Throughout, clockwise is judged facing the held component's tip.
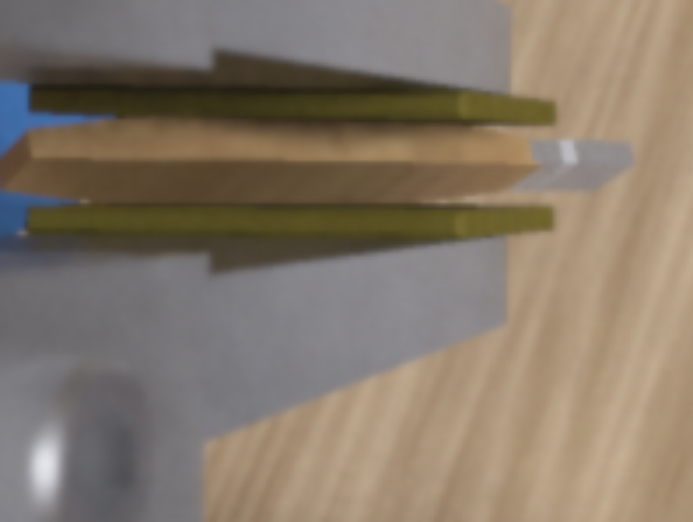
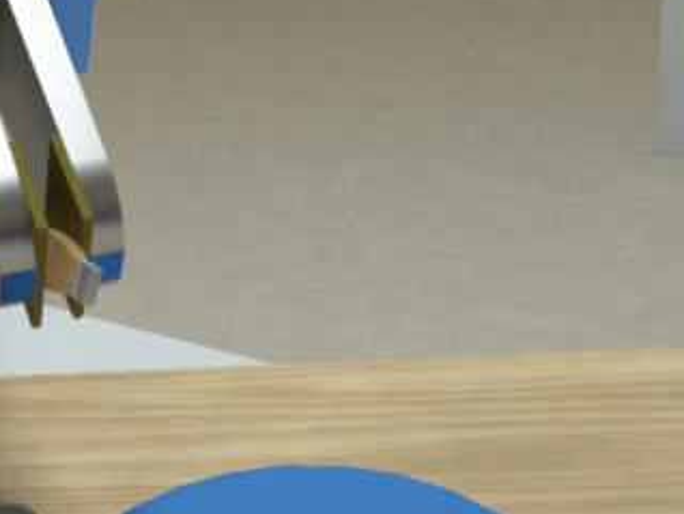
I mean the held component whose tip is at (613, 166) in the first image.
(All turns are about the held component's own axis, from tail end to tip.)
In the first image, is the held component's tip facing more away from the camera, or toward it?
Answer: away
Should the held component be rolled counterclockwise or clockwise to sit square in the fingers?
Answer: counterclockwise
